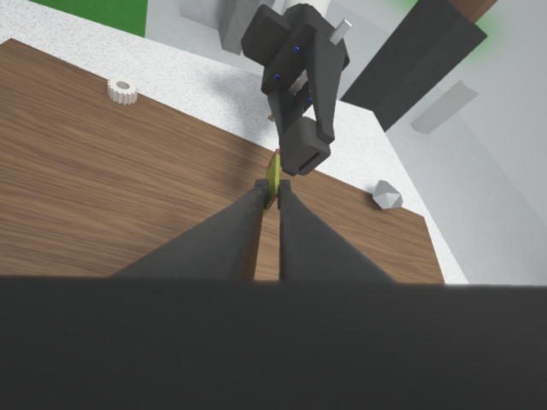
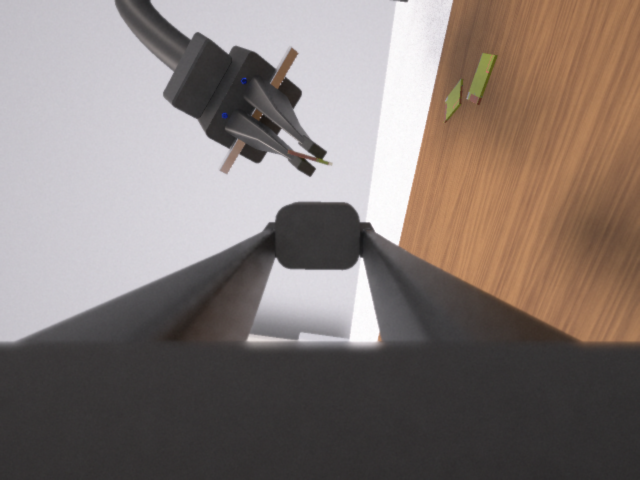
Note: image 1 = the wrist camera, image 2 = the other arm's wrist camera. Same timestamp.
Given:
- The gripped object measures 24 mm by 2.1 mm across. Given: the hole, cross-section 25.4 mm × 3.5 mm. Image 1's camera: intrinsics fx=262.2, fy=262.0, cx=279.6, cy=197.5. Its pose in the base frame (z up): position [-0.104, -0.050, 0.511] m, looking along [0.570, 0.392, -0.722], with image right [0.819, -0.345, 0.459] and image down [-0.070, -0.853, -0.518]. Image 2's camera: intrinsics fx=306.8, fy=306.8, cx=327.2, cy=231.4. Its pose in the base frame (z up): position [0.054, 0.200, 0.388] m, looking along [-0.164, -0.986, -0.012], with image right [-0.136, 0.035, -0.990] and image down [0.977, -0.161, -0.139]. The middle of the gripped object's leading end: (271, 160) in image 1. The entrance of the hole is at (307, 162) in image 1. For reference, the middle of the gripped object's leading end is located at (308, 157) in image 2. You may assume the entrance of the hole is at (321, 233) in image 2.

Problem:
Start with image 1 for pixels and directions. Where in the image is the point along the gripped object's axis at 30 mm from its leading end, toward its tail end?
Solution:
(270, 202)
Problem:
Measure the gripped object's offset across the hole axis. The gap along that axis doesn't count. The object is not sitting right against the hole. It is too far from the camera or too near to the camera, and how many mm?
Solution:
Too near to the camera, by 32.8 mm.
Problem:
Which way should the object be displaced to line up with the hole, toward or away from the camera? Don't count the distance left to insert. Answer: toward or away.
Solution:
away
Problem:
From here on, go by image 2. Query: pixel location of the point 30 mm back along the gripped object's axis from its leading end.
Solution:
(315, 158)
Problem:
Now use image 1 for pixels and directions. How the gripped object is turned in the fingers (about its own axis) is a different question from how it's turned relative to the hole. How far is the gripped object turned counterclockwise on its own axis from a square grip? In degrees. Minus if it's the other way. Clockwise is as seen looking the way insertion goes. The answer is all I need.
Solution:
-18
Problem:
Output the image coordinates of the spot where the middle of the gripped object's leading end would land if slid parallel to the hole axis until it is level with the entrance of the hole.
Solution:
(270, 135)
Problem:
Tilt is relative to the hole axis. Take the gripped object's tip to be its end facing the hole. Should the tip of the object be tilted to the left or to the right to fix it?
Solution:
The tip should be tilted to the left.
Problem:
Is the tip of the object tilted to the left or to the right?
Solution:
The tip is tilted to the right.
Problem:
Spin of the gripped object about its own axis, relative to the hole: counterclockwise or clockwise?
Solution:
Counterclockwise
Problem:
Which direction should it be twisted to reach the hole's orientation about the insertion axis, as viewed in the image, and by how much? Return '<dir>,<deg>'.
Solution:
clockwise,16
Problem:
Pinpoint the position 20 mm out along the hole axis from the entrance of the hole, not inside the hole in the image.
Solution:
(311, 183)
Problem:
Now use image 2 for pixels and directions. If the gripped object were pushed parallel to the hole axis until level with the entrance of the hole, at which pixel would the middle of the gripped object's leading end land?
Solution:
(304, 153)
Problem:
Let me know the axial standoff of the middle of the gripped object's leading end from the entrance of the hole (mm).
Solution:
21.9 mm
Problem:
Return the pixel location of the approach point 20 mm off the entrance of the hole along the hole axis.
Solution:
(323, 228)
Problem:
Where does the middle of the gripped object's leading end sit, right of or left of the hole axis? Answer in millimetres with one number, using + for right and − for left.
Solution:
-8.3
